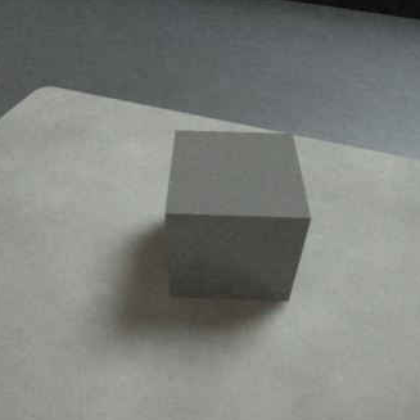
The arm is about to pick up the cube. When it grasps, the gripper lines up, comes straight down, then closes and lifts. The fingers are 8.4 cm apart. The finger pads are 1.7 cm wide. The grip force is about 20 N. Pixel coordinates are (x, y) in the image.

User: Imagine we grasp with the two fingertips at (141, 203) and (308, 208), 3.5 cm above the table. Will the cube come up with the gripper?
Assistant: Yes
